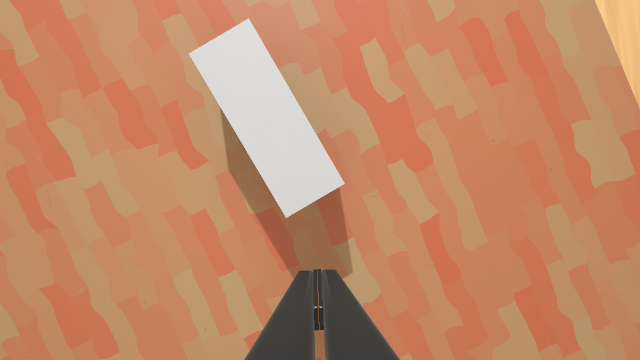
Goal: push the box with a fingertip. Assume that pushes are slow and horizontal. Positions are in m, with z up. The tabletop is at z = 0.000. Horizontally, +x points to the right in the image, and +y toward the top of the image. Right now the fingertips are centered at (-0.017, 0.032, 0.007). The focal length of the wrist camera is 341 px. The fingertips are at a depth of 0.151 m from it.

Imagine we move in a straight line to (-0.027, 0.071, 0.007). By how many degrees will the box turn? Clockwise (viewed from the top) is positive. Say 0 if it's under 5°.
0
